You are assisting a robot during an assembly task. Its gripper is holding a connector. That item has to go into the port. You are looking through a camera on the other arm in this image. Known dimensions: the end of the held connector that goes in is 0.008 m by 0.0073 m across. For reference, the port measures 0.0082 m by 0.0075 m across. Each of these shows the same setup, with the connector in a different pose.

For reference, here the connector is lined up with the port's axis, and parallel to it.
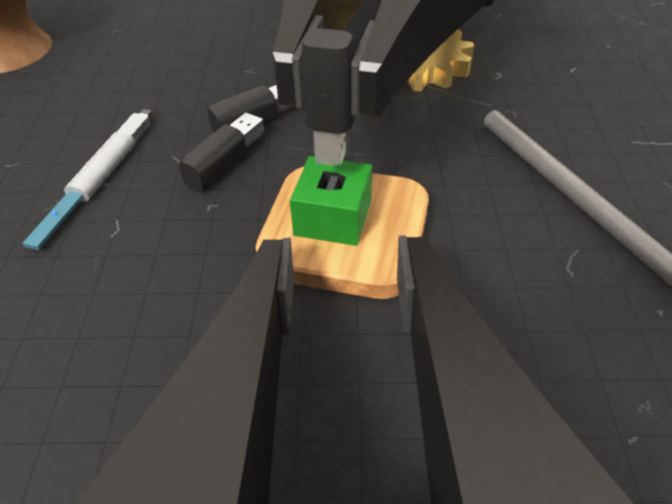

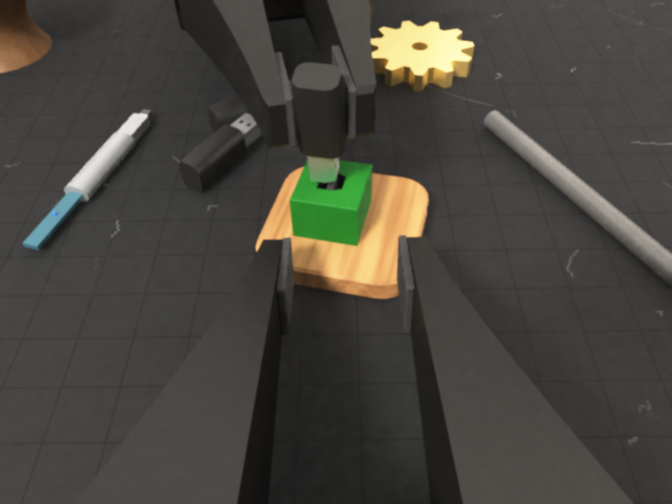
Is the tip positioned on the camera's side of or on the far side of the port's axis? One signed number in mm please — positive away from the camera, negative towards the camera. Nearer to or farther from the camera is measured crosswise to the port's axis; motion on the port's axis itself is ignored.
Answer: -0.2

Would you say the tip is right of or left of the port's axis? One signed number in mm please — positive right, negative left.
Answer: -1.8

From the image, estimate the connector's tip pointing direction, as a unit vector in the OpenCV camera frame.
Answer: [0.04, 0.54, 0.84]

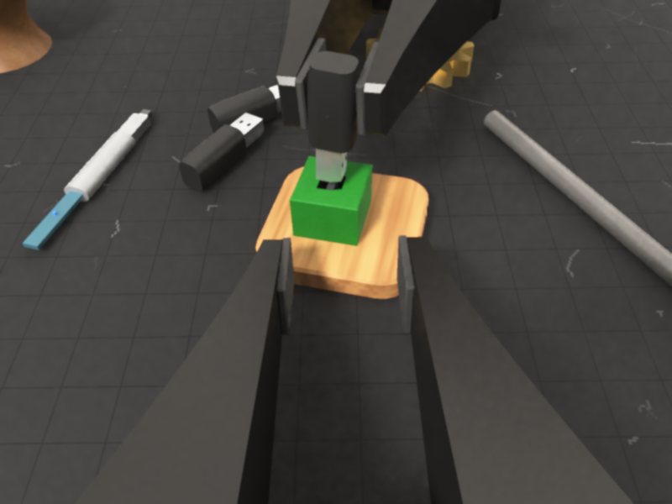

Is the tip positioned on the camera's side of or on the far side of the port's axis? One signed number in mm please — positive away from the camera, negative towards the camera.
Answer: 0.0

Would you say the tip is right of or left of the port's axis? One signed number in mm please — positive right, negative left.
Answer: 0.0

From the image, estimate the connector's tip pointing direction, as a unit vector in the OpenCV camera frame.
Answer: [-0.02, 0.67, 0.74]

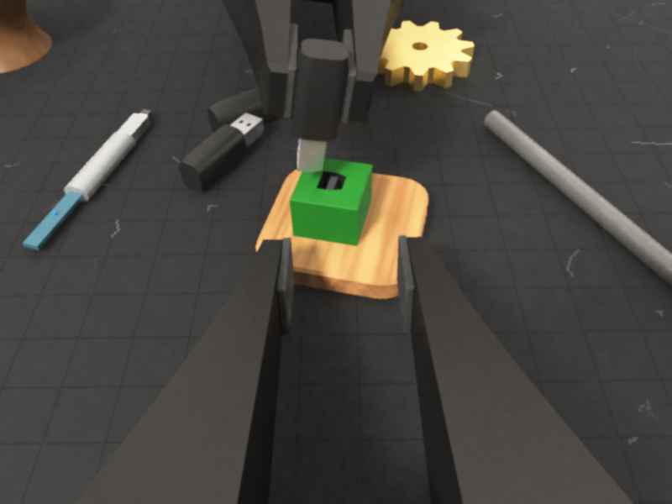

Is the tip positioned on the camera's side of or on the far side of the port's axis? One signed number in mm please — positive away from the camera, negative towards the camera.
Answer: 0.4

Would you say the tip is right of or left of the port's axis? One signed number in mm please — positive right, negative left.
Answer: -6.3

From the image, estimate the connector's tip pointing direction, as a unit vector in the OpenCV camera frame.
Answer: [-0.13, 0.68, 0.73]

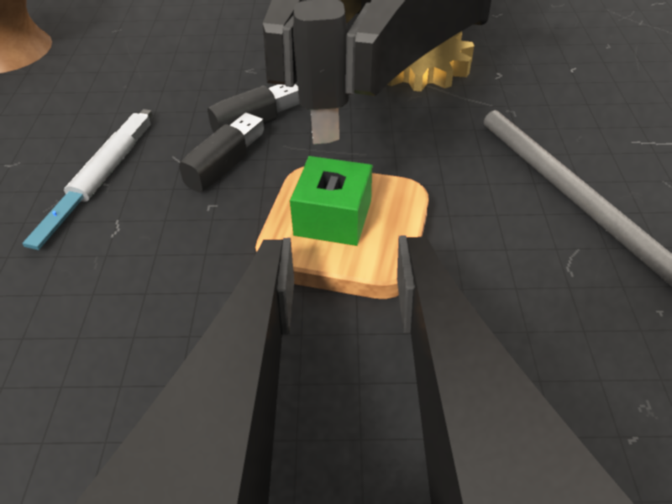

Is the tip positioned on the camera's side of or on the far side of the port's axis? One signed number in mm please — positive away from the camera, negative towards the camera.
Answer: -0.8

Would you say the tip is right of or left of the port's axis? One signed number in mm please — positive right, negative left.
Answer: -1.4

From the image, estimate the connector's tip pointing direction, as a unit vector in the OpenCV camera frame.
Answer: [0.03, 0.65, 0.76]

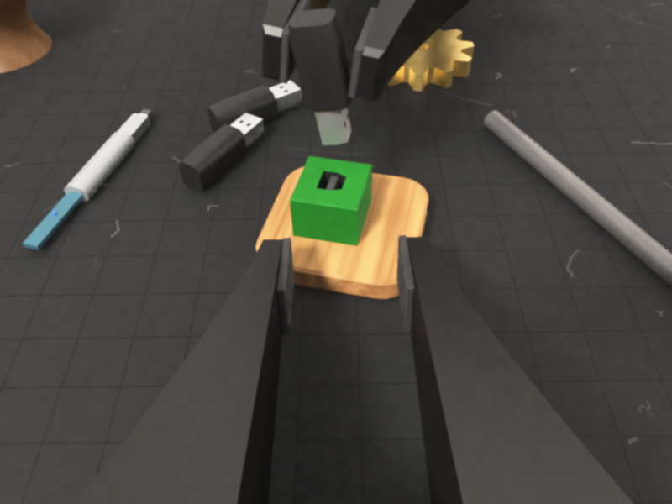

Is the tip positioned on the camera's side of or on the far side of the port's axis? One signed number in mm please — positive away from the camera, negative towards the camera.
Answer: 6.6

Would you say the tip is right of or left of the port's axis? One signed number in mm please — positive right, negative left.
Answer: 2.0

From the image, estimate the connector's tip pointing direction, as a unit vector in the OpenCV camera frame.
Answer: [0.18, 0.70, 0.70]
